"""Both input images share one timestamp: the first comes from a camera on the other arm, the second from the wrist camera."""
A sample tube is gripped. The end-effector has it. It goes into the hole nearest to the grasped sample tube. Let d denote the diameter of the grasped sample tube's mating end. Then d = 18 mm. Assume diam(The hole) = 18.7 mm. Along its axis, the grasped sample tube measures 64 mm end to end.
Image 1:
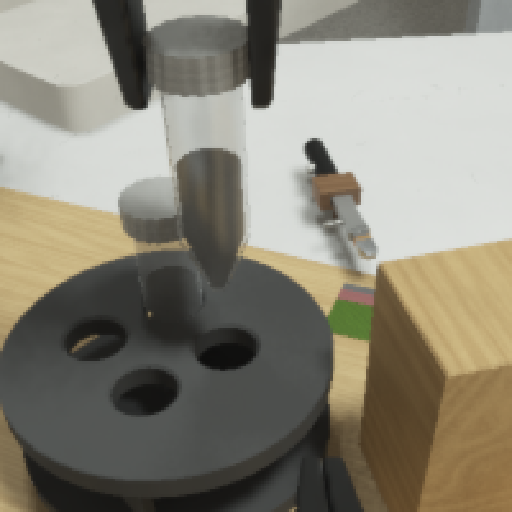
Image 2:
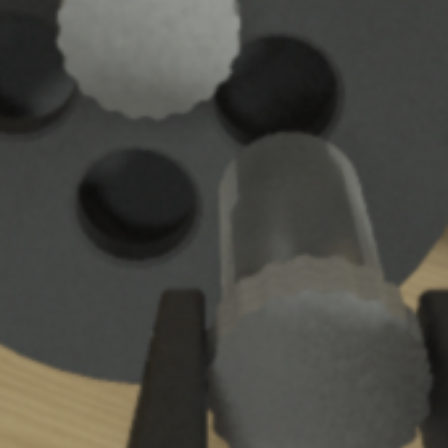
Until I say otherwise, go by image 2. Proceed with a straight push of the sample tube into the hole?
Yes. It's lined up and straight, so slide it straight in.
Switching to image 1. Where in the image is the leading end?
(219, 286)
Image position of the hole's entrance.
(225, 345)
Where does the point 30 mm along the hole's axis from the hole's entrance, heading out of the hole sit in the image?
(217, 259)
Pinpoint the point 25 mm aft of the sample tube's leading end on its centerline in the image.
(211, 203)
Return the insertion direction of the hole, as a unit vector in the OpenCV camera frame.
[0.04, 0.68, 0.73]
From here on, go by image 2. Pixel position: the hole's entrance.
(275, 97)
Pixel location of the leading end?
(282, 152)
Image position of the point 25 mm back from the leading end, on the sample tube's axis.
(293, 228)
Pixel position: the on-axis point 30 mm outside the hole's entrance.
(287, 174)
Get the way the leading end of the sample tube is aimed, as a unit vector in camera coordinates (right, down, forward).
[0.01, -0.39, 0.92]
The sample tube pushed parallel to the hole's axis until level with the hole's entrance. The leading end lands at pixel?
(274, 99)
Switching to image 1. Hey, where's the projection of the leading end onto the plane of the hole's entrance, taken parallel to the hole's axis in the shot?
(224, 346)
